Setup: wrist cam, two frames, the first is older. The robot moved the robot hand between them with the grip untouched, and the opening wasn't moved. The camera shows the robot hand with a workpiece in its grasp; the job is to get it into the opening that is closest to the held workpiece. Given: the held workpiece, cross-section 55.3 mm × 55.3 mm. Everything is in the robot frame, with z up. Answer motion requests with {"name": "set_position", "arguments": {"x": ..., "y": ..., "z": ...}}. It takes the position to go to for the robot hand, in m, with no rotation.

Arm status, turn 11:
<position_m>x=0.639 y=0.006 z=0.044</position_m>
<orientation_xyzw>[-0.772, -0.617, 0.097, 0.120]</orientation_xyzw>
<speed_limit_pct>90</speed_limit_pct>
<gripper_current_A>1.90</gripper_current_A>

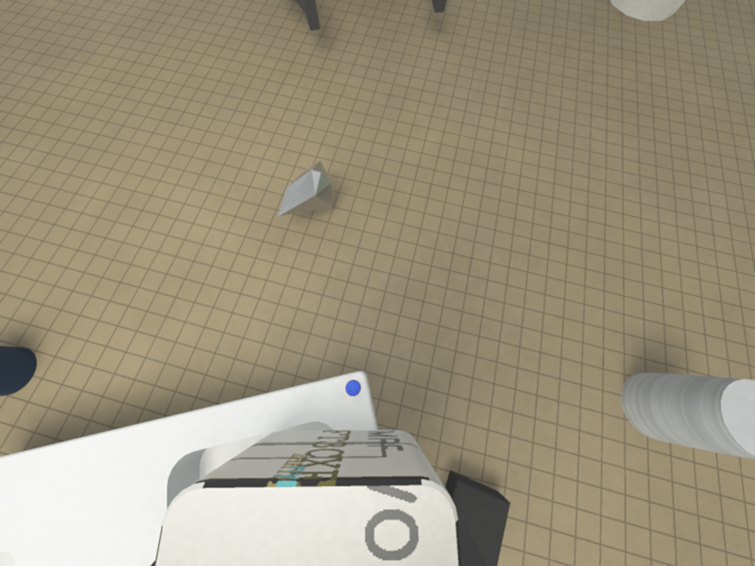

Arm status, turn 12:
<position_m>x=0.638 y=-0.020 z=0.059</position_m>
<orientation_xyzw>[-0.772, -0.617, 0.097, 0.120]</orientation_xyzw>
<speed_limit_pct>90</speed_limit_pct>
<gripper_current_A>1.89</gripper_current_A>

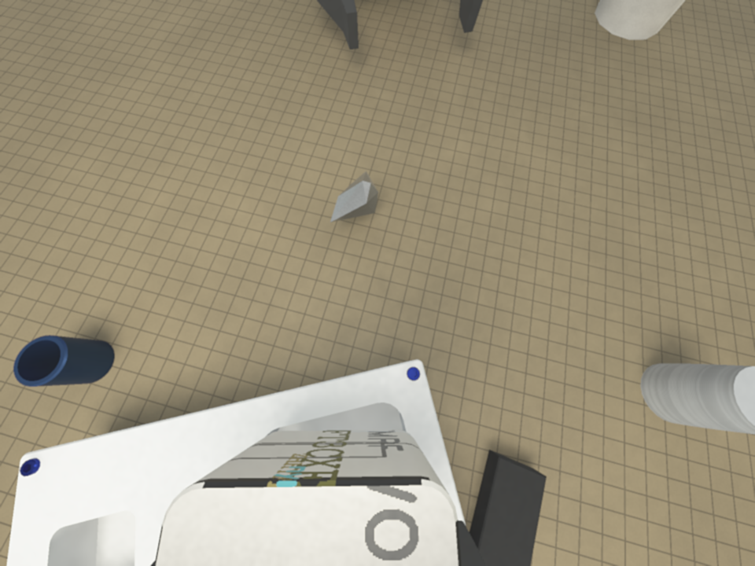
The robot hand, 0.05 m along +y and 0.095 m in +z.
{"name": "set_position", "arguments": {"x": 0.638, "y": 0.030, "z": 0.154}}
